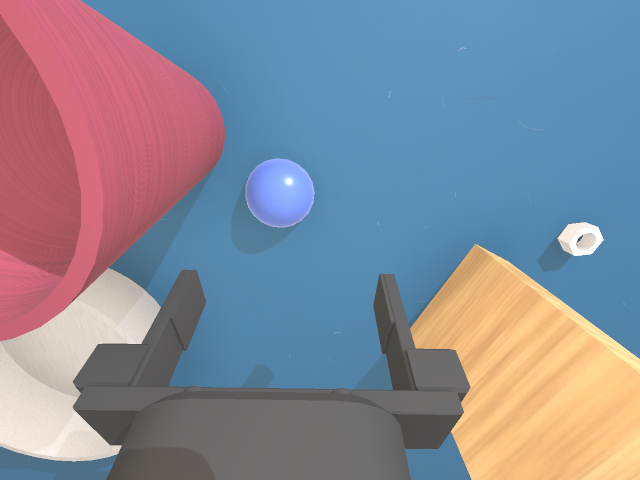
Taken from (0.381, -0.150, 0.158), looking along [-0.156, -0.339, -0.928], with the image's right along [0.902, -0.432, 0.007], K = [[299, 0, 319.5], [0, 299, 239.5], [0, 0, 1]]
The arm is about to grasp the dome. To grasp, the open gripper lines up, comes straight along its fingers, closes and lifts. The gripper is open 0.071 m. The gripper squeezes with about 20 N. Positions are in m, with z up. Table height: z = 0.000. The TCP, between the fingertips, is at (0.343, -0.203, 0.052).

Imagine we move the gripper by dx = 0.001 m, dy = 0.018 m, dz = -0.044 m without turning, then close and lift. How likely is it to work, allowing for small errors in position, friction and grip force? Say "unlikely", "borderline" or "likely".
borderline

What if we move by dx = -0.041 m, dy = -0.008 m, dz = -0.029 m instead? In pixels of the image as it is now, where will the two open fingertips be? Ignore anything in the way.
(165, 299) and (300, 301)

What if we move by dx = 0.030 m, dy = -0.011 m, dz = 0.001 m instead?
(279, 280) and (455, 283)

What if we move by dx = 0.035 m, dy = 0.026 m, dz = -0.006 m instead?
(246, 188) and (434, 193)

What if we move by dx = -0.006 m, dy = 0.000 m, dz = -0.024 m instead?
(208, 265) and (354, 268)

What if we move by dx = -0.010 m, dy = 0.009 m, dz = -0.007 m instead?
(177, 269) and (344, 273)

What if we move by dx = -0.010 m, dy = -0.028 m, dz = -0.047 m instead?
(244, 288) and (364, 290)

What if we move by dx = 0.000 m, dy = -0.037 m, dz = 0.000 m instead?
(248, 351) and (406, 353)
